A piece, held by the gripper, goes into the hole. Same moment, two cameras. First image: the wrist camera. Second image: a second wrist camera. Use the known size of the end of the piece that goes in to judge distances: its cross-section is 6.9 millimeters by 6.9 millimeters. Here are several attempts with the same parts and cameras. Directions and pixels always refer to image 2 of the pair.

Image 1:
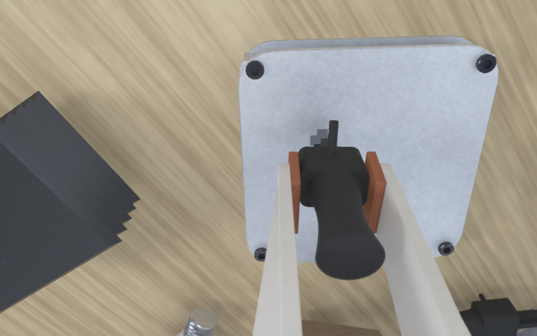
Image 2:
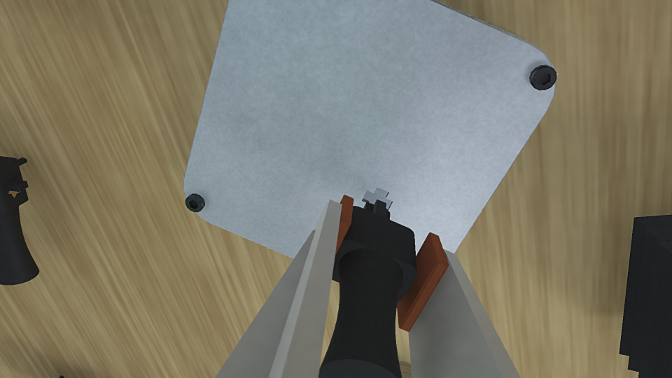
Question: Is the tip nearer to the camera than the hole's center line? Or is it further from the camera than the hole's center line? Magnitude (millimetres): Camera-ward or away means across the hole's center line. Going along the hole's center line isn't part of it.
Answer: nearer, 0.1 mm
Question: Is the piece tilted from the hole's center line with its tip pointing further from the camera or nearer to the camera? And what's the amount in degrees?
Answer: nearer, 2.2°
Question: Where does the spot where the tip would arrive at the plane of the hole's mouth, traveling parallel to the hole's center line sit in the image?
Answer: [377, 201]
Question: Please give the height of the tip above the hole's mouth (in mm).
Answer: 5.2 mm

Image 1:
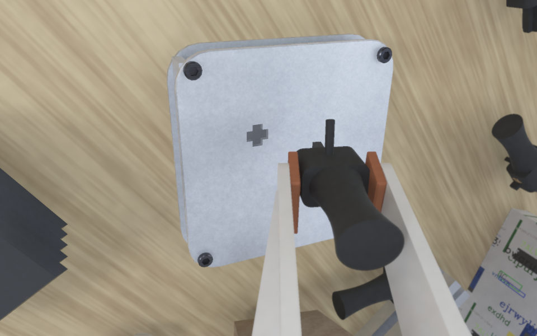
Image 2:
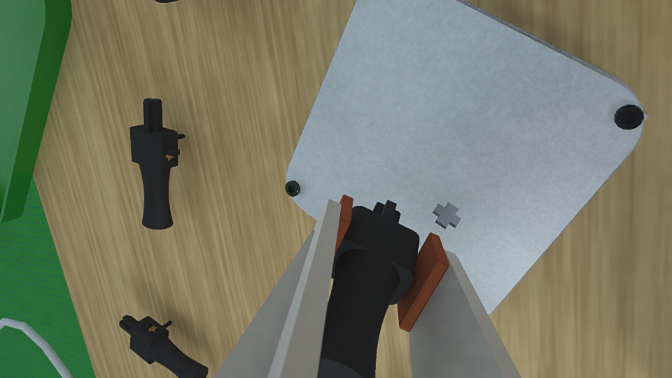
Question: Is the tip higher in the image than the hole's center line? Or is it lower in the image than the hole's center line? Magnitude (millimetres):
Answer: higher, 5.9 mm
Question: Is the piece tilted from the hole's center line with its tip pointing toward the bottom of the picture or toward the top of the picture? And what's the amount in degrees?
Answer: up, 10.3°
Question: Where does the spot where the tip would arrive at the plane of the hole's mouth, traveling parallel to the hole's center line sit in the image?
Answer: [411, 190]
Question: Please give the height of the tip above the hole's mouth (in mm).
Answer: 18.4 mm

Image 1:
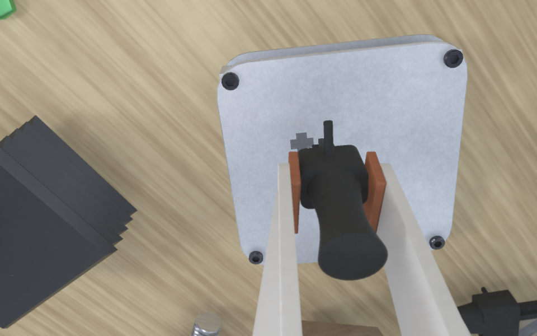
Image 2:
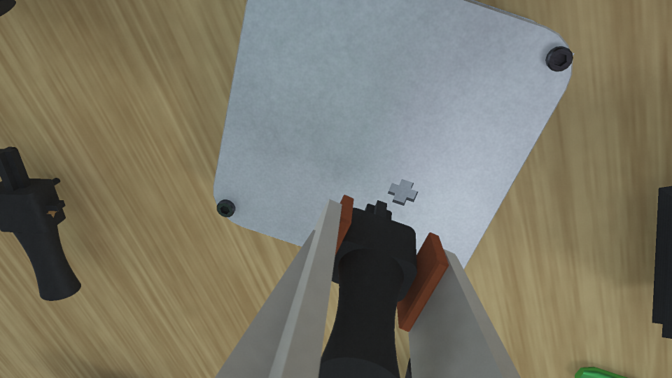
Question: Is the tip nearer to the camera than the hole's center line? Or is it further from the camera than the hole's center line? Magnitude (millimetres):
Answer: further, 0.7 mm
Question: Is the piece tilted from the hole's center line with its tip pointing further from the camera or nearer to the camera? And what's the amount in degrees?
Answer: 0.0°
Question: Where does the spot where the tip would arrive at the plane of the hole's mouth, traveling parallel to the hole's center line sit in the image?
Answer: [380, 193]
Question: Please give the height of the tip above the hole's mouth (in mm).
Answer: 10.0 mm

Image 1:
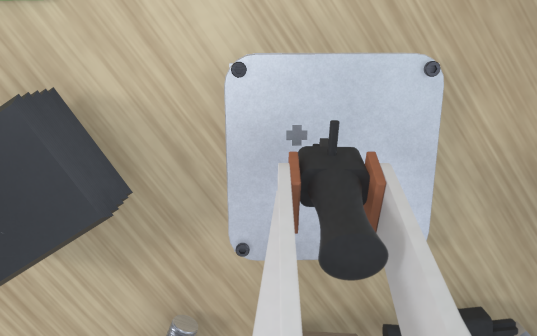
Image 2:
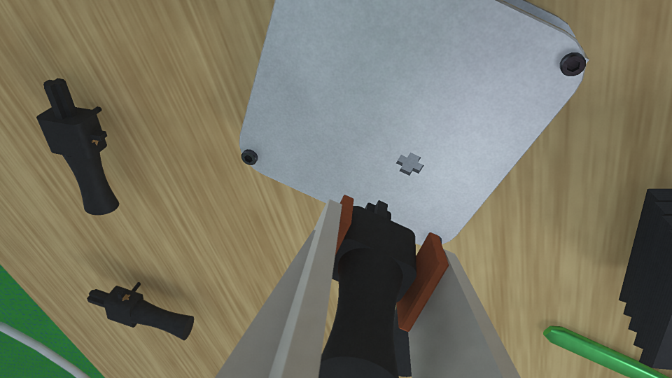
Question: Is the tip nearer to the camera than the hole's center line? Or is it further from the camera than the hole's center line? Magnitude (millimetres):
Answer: nearer, 0.4 mm
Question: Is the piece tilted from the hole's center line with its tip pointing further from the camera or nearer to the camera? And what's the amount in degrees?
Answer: further, 10.6°
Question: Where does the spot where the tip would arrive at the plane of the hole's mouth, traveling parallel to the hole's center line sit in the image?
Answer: [391, 159]
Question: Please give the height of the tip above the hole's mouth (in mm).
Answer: 25.4 mm

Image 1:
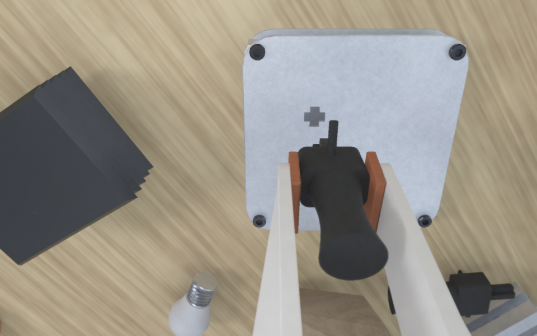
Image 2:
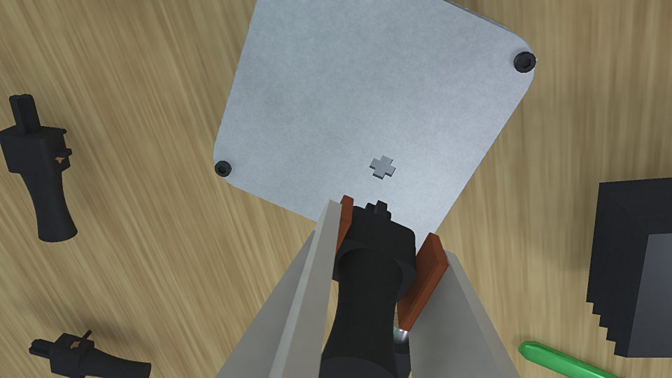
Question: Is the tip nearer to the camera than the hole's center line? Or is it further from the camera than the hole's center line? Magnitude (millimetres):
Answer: 0.0 mm
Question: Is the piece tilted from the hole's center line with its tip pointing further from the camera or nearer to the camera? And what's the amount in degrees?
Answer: 0.0°
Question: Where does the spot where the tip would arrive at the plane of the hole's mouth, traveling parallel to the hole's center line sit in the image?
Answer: [382, 167]
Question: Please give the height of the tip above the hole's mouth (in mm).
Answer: 27.6 mm

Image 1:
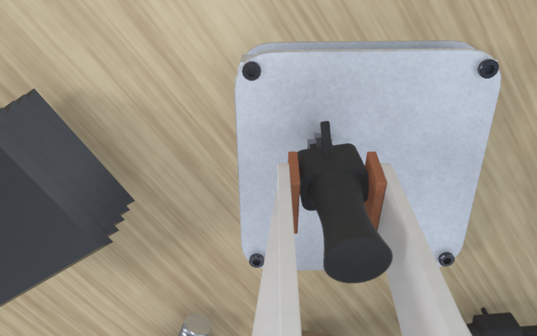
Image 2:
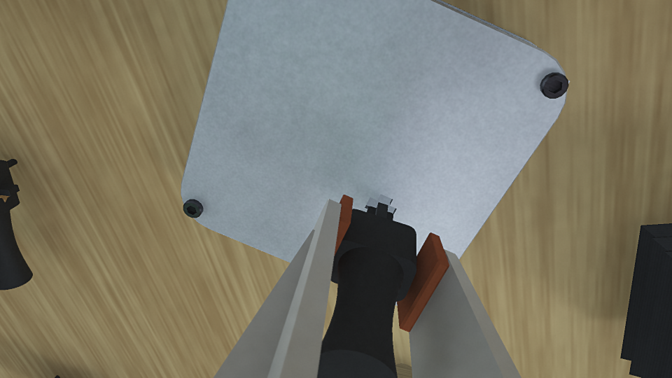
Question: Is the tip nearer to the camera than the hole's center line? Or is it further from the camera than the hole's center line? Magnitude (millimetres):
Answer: further, 0.3 mm
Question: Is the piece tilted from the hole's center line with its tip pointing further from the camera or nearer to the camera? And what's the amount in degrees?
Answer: further, 1.9°
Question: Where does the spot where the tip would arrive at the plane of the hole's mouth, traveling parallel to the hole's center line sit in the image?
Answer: [380, 209]
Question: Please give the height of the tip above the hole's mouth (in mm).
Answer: 2.1 mm
